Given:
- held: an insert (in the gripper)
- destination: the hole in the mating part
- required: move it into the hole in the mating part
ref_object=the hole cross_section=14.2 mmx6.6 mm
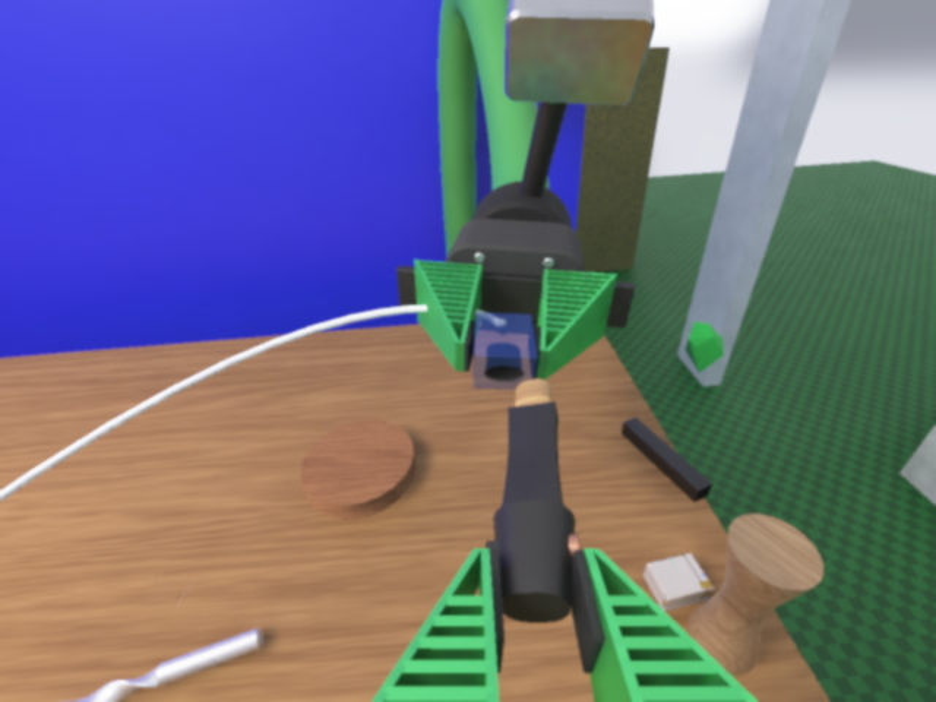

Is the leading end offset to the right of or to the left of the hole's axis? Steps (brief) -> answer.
Leading end at (532, 384), hole at (504, 373)
Gap along the axis ≈ 5.4 mm
Pushed straight in, it lands at (531, 375)
Its miss has a component of 27.4 px to the right
Scale that way ≈ 2.61 px/mm
Offset = 27.4 / 2.61 = 10.5 mm
=> right

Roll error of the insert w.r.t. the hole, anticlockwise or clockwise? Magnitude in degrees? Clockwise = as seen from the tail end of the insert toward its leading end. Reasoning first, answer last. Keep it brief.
Across its leading end, its midline runs from (519, 386) to (546, 382)
Matched to the hole, that would run from (519, 383) to (546, 385)
So it's rolled about 16° anticlockwise
=> anticlockwise, 16 deg

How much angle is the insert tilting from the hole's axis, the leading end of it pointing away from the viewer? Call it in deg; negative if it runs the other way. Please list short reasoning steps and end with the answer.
Leading end at (532, 384)
50 mm back along its center line: (533, 489)
If it were straight, that would be at (546, 495)
The difference has a component of 5.8 px toward the viewer
At about 2.3 px/mm, that's 5.8 / 2.3 = 2.5 mm
Its tail end leans asin(2.5 / 50) = 3° that way, so its leading end points away from the viewer
=> +3

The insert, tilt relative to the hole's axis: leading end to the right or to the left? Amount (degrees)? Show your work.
Leading end at (532, 384)
50 mm back along its center line: (533, 489)
If it were straight, that would be at (546, 495)
The difference has a component of 13.0 px to the left
At about 3.6 px/mm, that's 13.0 / 3.6 = 3.6 mm
Its tail end leans asin(3.6 / 50) = 4° that way, so its leading end points to the right
=> right, 4 deg

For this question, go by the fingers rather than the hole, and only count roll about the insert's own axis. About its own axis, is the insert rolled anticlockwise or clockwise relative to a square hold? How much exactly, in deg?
anticlockwise, 16 deg

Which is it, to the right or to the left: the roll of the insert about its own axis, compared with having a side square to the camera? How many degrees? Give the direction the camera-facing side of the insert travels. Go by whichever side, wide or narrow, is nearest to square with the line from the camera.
left, 10 deg

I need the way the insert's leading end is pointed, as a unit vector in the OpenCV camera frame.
[0.12, -0.53, 0.84]

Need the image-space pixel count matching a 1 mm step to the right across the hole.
2.6

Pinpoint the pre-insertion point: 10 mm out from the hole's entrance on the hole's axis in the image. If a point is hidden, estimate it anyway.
(504, 390)

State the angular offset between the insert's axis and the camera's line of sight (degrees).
36 deg
